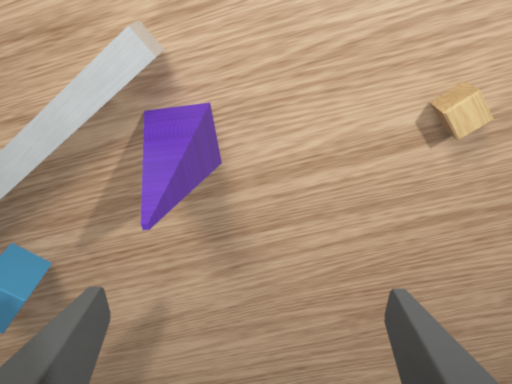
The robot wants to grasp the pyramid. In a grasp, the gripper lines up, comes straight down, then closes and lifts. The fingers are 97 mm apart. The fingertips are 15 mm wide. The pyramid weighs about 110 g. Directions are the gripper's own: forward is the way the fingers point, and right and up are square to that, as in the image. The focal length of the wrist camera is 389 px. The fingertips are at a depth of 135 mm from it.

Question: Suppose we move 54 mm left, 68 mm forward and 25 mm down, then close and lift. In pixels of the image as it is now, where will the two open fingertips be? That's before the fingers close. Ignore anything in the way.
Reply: [58, 239] and [241, 240]

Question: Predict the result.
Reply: The fingers miss it, and close on air.
